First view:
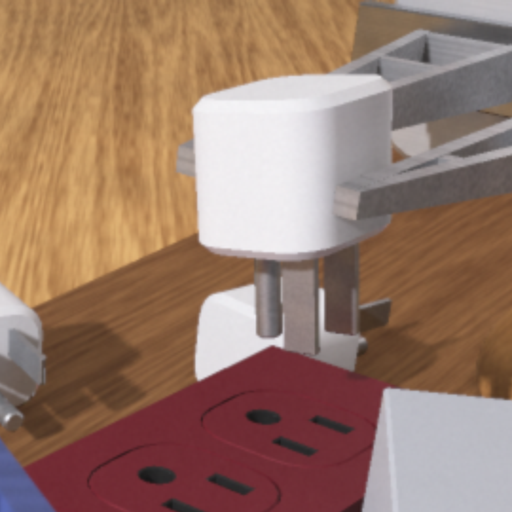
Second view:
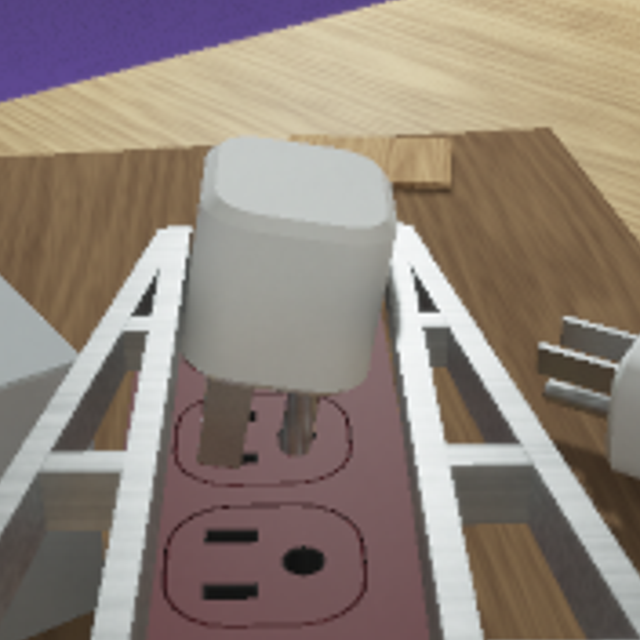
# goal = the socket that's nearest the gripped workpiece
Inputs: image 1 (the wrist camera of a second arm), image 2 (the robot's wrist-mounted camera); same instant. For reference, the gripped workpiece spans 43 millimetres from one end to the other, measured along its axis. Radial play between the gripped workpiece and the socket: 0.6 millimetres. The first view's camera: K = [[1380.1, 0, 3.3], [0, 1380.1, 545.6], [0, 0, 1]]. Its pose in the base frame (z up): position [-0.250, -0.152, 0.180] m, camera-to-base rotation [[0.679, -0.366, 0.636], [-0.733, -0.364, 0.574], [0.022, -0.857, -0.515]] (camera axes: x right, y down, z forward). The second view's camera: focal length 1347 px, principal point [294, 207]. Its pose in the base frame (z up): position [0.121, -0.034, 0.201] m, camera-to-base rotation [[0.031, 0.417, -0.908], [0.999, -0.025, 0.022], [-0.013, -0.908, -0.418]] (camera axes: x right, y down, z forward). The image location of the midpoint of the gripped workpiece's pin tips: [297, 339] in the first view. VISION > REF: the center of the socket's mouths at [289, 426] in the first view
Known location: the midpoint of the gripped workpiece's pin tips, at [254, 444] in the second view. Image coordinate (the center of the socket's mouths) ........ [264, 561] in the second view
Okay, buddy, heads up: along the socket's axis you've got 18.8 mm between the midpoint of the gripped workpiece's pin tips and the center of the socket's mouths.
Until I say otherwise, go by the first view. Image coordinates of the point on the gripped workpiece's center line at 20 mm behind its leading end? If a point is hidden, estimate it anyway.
[294, 227]
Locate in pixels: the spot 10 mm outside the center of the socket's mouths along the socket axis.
[296, 377]
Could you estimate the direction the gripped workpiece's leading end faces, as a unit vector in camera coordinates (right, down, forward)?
[0.11, 0.91, 0.41]
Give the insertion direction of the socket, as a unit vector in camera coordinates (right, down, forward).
[-0.02, 0.86, 0.52]
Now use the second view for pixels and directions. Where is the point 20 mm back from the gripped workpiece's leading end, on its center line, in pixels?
[275, 327]
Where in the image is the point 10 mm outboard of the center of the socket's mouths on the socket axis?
[263, 508]
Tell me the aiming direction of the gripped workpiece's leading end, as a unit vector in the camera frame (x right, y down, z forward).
[-0.16, 0.90, 0.40]
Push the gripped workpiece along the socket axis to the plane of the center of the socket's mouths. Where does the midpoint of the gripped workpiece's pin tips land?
[257, 546]
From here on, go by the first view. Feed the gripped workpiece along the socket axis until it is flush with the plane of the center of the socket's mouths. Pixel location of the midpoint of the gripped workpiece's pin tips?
[284, 434]
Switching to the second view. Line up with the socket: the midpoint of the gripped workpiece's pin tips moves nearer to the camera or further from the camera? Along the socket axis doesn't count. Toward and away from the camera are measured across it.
Nearer
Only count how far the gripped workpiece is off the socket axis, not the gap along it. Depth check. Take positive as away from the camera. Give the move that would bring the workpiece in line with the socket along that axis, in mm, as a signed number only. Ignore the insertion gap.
-3.6
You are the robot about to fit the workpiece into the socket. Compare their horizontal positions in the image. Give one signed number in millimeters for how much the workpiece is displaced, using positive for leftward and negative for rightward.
+1.0 mm
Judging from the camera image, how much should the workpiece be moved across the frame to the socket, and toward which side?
1.0 mm toward the right
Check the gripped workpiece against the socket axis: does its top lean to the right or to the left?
Right
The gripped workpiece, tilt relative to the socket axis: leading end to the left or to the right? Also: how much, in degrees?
10° left
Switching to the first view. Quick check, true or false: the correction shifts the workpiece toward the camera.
False
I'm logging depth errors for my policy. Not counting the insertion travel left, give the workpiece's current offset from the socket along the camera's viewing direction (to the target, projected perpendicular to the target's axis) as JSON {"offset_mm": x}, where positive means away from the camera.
{"offset_mm": -3.7}
